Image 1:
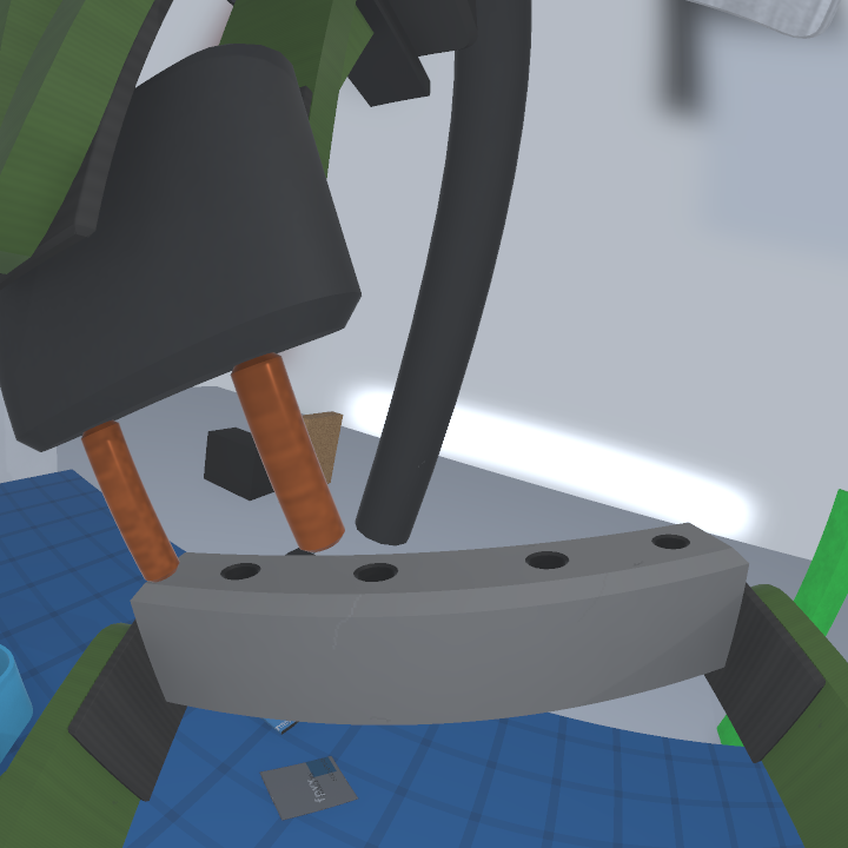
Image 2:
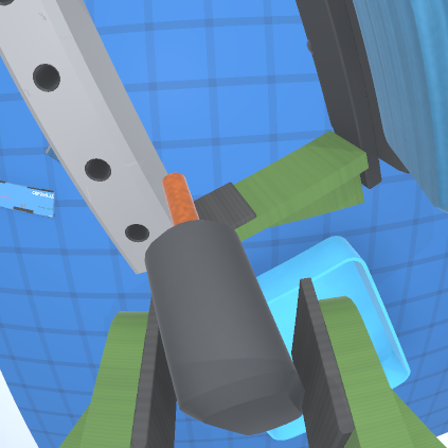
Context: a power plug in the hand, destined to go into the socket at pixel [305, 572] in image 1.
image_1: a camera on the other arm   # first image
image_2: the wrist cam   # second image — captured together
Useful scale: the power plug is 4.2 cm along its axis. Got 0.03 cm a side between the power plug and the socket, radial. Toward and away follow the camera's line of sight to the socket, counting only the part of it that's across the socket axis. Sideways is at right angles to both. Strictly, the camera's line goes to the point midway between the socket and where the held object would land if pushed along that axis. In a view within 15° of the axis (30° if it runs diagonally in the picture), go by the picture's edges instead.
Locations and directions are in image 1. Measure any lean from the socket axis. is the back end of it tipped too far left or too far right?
left
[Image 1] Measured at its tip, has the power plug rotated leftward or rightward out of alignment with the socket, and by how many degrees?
Rightward, 15°
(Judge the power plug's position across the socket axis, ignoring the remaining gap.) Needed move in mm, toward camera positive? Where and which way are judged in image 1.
-14.4 mm
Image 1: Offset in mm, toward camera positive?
14.4 mm
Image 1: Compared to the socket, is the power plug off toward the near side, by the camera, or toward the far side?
Toward the near side, 14.4 mm.
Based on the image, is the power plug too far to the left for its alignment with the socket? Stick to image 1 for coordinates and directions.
Yes
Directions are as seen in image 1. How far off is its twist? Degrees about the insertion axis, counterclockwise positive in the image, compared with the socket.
-3
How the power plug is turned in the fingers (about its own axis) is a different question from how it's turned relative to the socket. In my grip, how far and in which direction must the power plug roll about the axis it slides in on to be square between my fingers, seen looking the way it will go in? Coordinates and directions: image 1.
13° clockwise
